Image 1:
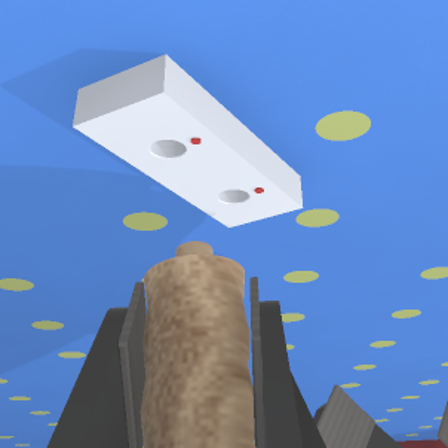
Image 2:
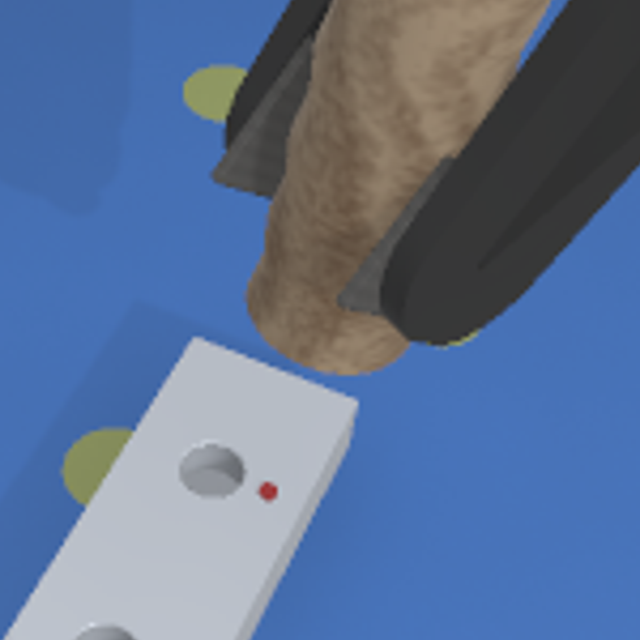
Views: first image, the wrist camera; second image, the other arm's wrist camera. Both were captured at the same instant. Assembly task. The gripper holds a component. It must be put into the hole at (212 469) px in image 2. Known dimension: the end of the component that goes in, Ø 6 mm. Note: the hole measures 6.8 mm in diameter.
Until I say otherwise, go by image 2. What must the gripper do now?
Tilt the component's tail end 6 degrees to the left, pivoting on its tip. Move the component 9 mm to the left. Then guide it straight in.
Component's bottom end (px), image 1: x=194, y=249
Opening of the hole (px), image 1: x=167, y=149
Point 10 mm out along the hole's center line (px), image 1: x=165, y=197
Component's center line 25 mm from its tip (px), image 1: x=199, y=418
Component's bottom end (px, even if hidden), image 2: x=319, y=341
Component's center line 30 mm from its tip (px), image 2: x=402, y=98
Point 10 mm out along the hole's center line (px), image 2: x=218, y=411
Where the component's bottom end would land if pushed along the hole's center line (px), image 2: x=295, y=480
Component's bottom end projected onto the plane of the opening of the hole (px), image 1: x=196, y=130
